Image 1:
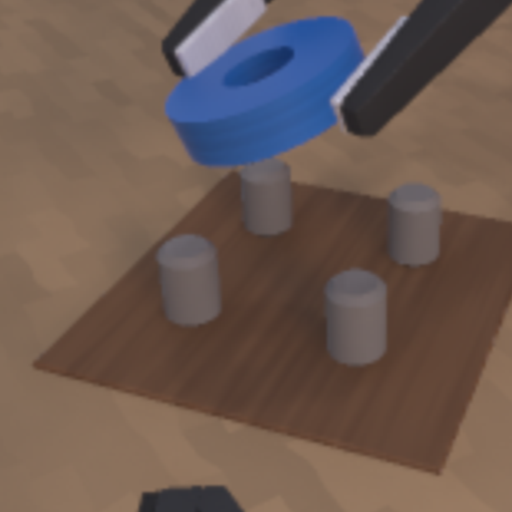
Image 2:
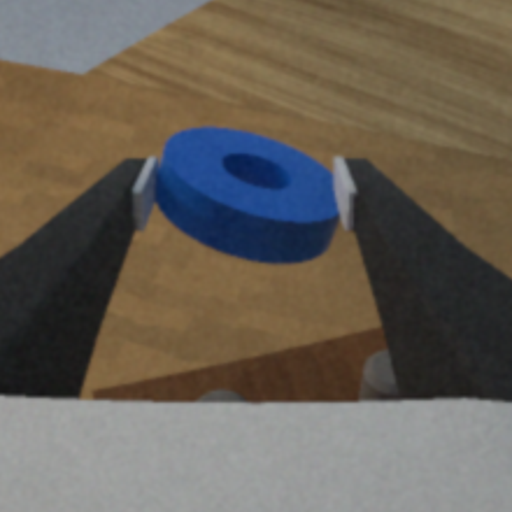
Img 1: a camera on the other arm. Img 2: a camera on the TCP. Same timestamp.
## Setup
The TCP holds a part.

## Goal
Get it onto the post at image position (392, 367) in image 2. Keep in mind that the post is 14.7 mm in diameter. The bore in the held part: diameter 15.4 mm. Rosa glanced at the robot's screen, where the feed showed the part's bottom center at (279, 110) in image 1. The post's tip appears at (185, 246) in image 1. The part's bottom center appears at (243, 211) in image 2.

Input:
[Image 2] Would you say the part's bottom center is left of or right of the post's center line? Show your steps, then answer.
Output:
Bottom at (243, 211), post at (392, 367)
Gap along the axis ≈ 49.4 mm
Pushed straight on, it lands at (245, 355)
Its miss has a component of 148.1 px left
Scale that way ≈ 3.88 px/mm
Offset = 148.1 / 3.88 = 38.2 mm
So: Left
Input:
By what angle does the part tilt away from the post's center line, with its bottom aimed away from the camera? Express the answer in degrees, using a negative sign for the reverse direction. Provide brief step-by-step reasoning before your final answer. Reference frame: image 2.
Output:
If it were straight, the part would be seen about 49° from end-on
It's seen about 63° from end-on
Its rear end leans 63 - 49 = 14° away from the camera, so its bottom points towards the camera
So: -14
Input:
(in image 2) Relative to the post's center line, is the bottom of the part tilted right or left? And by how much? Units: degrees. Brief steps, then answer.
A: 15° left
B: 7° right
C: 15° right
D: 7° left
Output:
Bottom at (243, 211)
10 mm back along its center line: (256, 171)
If it were straight, that would be at (242, 175)
The difference has a component of 12.2 px right
At about 4.75 px/mm, that's 12.2 / 4.75 = 2.6 mm
Its rear end leans asin(2.6 / 10) = 15° that way, so its bottom points left
So: A
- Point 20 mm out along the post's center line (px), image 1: (177, 176)
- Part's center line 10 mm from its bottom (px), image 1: (258, 67)
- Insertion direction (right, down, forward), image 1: [-0.01, 0.85, 0.52]
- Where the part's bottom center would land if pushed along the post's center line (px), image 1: (290, 308)
